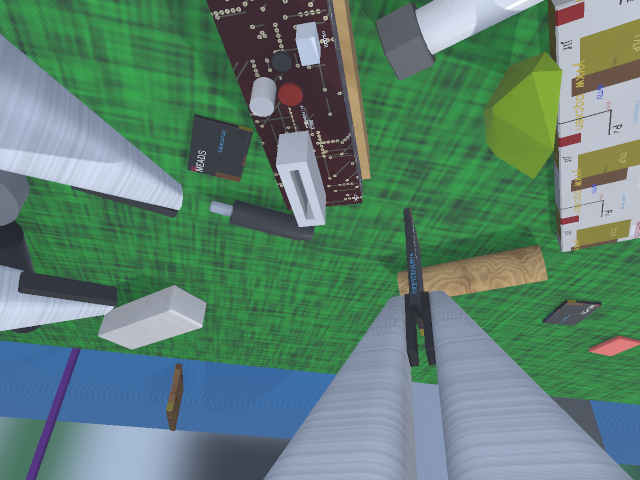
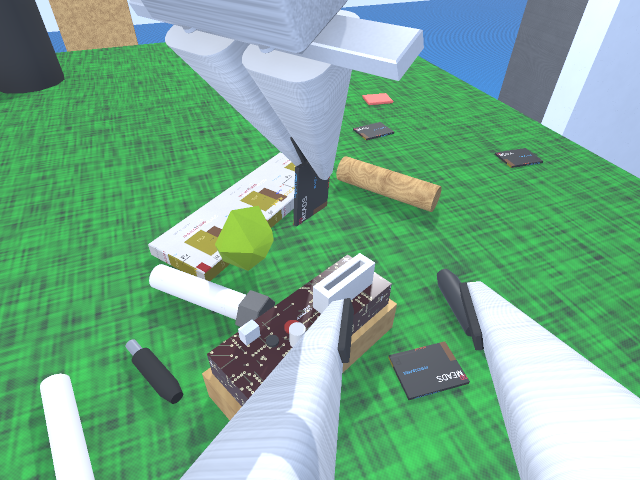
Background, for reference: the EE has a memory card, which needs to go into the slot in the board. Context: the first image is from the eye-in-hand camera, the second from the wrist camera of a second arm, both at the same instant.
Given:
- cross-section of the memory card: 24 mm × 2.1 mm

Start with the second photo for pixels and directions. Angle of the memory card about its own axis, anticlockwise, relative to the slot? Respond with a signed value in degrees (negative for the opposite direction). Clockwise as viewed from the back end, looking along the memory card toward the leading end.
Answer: 6
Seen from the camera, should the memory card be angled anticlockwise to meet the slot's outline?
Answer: No
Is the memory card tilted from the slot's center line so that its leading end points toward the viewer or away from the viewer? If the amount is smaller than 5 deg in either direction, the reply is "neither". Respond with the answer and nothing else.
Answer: neither
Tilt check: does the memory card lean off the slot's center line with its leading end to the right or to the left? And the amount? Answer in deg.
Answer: 3 deg left
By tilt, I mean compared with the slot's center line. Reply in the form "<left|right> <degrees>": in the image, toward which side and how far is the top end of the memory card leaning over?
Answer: right 3
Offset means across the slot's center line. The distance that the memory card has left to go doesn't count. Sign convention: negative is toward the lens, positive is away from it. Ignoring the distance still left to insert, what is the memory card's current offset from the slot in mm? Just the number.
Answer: 32.1
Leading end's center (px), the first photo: (412, 229)
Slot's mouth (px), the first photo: (302, 197)
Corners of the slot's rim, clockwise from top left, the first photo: (289, 171), (298, 170), (314, 219), (306, 220)
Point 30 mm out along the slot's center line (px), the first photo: (297, 275)
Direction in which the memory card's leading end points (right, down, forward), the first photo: [0.04, -0.84, 0.54]
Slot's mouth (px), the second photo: (345, 274)
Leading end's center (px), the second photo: (310, 215)
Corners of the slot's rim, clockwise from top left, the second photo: (323, 286), (360, 259), (365, 262), (328, 290)
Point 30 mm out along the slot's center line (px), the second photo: (349, 222)
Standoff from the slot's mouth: 8.5 mm
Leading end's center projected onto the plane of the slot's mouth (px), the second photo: (310, 228)
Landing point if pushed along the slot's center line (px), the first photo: (409, 209)
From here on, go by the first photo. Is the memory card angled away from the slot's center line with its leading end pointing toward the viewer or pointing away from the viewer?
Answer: Toward
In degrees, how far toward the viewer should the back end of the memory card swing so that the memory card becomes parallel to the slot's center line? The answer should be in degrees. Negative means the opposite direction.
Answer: 3
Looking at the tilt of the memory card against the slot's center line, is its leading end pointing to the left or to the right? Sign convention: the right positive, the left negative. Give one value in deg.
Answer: 1
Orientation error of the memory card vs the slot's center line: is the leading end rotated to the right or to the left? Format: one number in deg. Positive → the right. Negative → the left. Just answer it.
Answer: 1
